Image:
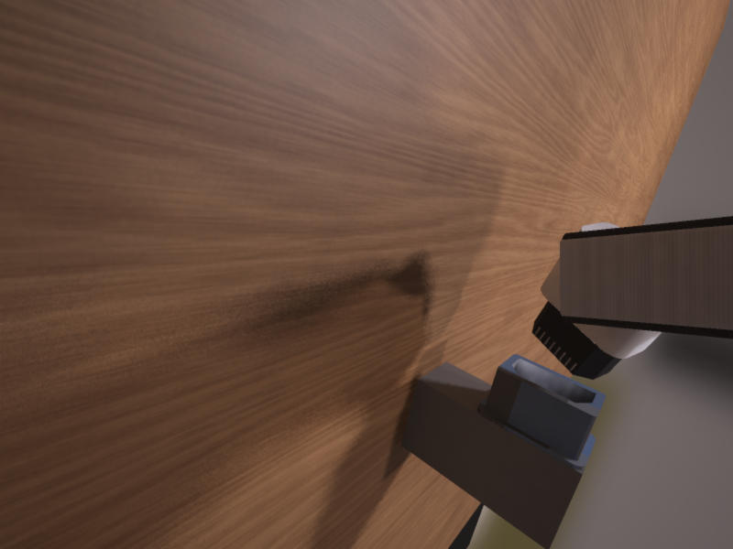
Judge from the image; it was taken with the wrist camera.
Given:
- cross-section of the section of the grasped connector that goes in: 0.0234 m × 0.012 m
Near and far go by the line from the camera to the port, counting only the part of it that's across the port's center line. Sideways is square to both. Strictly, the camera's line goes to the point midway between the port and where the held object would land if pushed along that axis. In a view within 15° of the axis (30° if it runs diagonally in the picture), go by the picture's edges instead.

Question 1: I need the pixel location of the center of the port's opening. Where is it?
(550, 381)
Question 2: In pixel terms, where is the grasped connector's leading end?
(564, 348)
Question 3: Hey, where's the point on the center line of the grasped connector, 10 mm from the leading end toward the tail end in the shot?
(581, 326)
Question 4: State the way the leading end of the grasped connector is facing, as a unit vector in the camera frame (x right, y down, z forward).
[-0.17, 0.75, 0.64]
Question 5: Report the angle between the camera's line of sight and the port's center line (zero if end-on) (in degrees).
66°
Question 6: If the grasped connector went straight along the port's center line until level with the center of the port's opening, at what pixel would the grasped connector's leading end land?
(552, 377)
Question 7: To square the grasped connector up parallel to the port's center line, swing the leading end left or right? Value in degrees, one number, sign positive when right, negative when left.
12
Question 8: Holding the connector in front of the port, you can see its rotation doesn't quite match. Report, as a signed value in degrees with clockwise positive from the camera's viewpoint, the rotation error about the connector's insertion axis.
+20 degrees
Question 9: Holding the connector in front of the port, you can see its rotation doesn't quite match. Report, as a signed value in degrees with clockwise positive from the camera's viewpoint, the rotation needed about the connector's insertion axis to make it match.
-20 degrees
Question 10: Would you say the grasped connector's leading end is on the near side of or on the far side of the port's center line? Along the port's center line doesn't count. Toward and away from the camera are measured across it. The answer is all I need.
Far side
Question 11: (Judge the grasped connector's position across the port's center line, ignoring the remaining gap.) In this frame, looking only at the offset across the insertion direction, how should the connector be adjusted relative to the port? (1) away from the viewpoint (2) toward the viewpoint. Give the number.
2
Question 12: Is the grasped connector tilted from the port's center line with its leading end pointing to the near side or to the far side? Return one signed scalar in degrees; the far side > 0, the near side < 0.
19
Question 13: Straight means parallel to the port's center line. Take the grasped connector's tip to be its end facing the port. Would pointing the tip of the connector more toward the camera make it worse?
No
